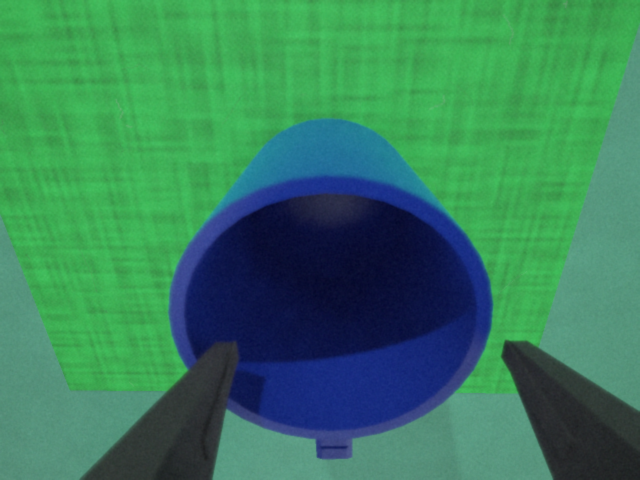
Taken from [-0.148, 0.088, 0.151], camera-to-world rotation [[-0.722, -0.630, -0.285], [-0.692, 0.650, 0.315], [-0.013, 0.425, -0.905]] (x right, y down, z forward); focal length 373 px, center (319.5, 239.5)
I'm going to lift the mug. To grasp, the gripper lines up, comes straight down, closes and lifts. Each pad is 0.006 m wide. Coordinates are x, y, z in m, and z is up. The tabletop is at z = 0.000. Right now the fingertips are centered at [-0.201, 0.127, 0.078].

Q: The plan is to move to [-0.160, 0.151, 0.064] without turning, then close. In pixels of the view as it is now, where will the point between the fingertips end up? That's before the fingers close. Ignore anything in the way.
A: [194, 280]

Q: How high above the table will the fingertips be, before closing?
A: 0.064 m

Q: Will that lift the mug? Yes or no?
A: Yes

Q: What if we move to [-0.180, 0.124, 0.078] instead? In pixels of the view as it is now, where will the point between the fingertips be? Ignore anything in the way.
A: [315, 293]

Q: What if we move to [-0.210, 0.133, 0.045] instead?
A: [363, 306]

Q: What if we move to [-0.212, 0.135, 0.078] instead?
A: [372, 389]

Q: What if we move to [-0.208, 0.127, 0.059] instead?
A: [378, 320]
